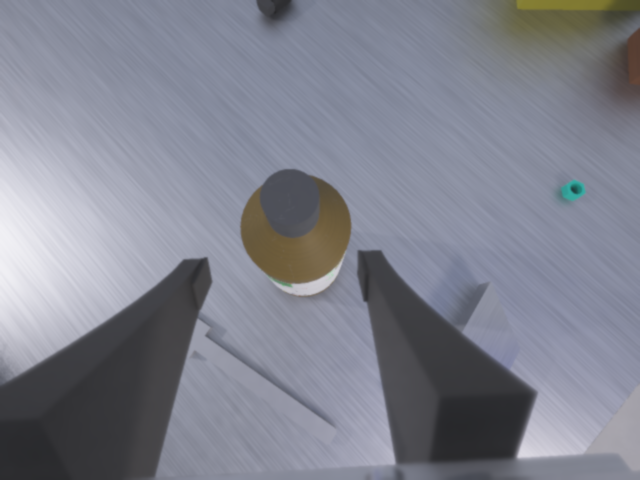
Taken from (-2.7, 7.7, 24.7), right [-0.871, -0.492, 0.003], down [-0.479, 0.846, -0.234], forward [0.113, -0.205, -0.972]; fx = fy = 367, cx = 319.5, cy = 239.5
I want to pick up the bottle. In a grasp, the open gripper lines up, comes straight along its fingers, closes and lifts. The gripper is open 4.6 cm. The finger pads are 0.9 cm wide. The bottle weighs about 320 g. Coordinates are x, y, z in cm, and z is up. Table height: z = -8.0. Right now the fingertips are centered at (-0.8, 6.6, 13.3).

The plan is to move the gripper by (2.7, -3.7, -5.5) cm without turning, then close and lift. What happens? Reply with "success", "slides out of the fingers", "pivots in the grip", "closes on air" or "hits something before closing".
success
